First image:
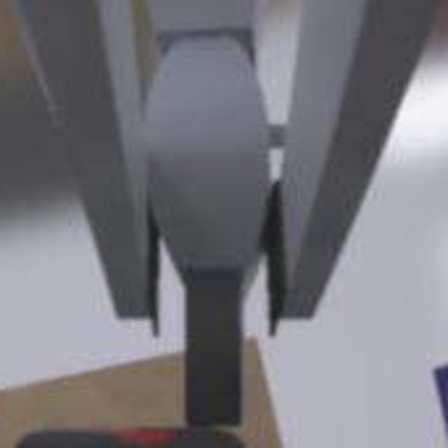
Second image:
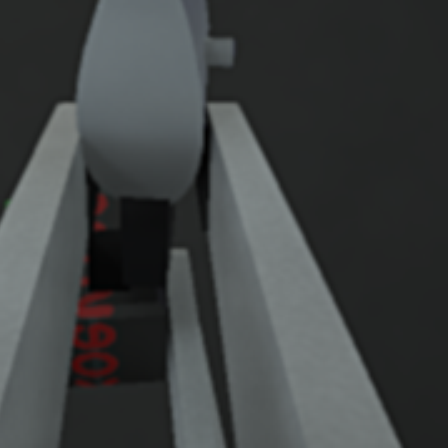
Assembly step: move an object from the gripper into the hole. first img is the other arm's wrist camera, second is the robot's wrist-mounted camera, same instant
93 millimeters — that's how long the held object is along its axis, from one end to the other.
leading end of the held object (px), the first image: [217, 425]
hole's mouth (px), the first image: [166, 429]
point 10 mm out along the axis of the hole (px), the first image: [165, 358]
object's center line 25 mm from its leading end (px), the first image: [215, 249]
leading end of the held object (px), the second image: [149, 256]
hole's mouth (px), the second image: [108, 259]
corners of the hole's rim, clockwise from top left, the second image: [86, 230], [128, 227], [133, 291], [88, 293]
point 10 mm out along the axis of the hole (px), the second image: [106, 219]
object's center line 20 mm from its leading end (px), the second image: [149, 170]
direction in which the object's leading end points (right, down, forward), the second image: [0.03, 0.83, 0.56]
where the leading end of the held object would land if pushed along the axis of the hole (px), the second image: [149, 258]
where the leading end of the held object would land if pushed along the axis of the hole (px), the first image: [217, 429]
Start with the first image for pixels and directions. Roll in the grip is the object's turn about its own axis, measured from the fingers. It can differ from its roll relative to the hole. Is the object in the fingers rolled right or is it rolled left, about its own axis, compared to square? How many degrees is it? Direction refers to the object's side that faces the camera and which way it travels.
6° left
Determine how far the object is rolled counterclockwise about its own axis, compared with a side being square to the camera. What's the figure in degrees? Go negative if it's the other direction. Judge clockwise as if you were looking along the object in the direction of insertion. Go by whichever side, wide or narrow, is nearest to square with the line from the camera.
-4
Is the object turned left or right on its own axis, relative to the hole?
left
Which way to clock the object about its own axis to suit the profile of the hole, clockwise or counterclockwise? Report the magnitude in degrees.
11° counterclockwise
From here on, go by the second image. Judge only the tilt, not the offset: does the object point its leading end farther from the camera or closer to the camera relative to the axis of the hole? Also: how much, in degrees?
0°
